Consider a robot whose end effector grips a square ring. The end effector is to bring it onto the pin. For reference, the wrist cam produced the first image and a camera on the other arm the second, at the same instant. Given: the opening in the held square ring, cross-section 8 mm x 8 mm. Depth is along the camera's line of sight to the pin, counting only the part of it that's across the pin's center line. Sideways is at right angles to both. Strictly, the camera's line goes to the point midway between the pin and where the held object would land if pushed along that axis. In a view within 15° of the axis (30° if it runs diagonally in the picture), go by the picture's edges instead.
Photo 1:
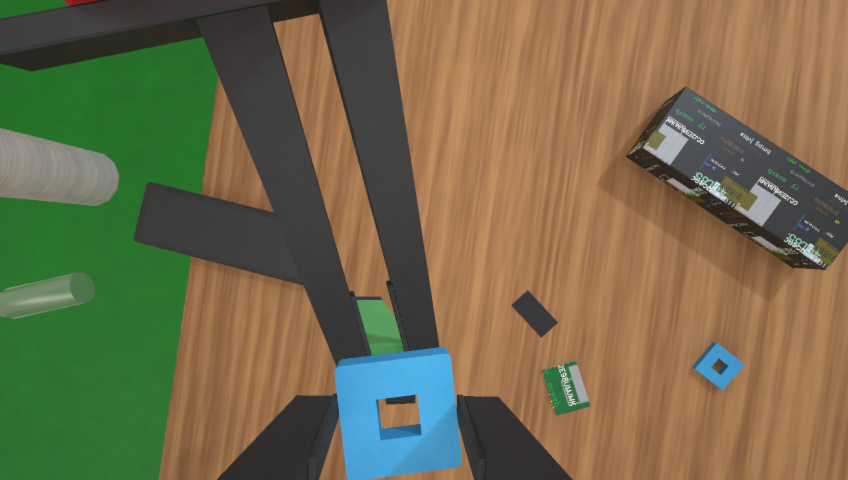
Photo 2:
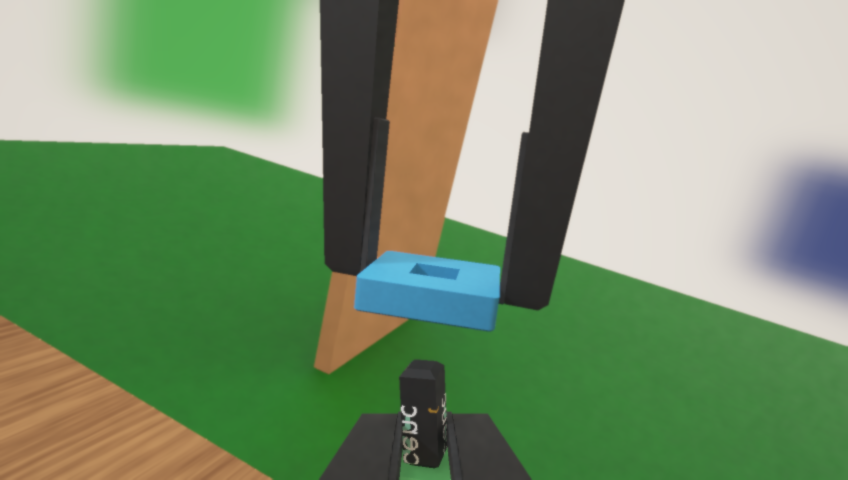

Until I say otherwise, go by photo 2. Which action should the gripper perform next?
Swing the square ring's tail end 8.6° to the left and 2.7° away from the viewer, pivoting on its leading end. Roll it 7.6° clockwise, as seen from its tail end. Move the square ring 2.2 mm to the left and 1.9 mm away from the viewer. Then slide it straight on.

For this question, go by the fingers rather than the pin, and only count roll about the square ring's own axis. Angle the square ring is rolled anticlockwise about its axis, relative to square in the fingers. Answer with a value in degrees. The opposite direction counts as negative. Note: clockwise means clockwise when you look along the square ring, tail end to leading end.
7.6

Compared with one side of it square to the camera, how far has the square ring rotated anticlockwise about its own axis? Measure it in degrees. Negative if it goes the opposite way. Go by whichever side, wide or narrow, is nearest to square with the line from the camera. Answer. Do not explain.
-5.9

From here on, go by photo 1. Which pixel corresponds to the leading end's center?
(398, 406)

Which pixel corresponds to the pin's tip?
(402, 391)

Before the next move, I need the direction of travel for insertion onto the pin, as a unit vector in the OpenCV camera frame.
[-0.20, -0.04, 0.98]

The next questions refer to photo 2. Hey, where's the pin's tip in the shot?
(422, 364)

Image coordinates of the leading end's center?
(431, 301)

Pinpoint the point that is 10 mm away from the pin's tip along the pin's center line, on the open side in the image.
(419, 311)

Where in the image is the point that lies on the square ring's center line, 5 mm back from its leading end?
(435, 273)

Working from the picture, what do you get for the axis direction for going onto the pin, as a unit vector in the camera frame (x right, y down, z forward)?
[0.04, 0.99, 0.14]

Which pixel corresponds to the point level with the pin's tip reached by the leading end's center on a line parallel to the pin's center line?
(434, 368)

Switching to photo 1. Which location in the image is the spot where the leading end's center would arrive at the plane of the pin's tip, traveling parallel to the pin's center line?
(390, 386)

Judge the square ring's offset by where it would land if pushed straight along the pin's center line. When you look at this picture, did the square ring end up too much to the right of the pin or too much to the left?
left

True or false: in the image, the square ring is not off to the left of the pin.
False
